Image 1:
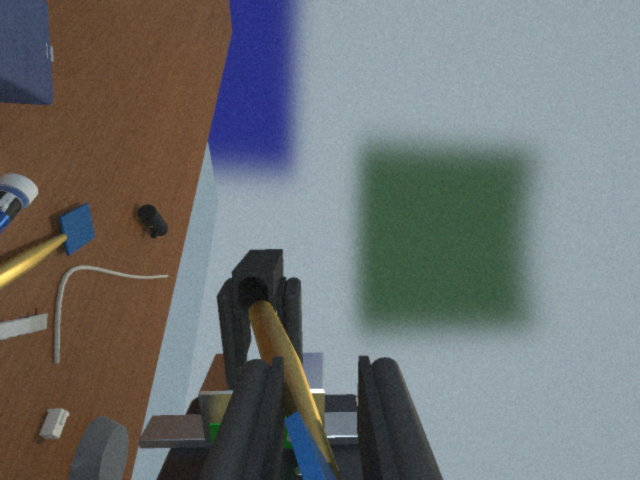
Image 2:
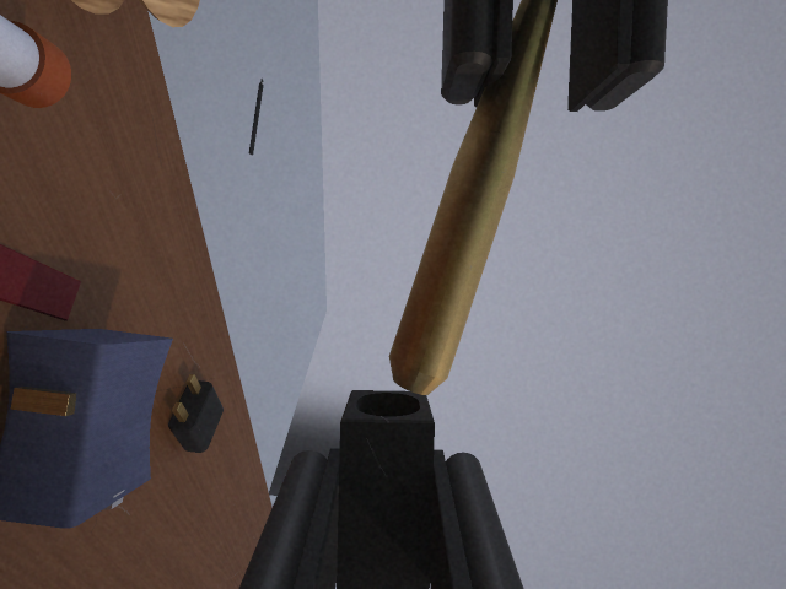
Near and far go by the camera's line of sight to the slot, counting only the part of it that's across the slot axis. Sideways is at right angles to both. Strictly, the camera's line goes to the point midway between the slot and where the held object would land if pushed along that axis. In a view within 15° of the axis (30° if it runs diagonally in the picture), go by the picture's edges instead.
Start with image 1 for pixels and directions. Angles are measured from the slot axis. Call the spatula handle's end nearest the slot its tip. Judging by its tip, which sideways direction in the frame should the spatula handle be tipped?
Right

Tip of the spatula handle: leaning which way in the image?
Left

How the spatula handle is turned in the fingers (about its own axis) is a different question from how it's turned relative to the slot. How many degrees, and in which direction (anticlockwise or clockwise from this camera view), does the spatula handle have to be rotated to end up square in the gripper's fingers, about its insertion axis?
24.8°, clockwise

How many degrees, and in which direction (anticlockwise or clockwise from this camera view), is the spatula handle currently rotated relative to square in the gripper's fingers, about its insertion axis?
24.8°, anticlockwise

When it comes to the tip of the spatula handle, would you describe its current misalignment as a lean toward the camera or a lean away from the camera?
Away

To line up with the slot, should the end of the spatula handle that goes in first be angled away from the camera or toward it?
toward

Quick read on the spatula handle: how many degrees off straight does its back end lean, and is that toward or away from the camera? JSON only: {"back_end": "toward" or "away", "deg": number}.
{"back_end": "toward", "deg": 9.8}

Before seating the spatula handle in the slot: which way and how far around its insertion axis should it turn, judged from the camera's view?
clockwise 24.3°

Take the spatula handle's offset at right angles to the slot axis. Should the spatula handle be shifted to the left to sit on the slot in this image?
Yes

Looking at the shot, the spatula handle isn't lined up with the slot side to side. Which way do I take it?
Left

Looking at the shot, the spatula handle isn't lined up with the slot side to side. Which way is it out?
Right

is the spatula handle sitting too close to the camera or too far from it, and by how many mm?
too far from the camera, 3.3 mm

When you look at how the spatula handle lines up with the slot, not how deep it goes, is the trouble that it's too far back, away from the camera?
Yes

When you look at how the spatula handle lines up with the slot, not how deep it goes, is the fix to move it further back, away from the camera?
No
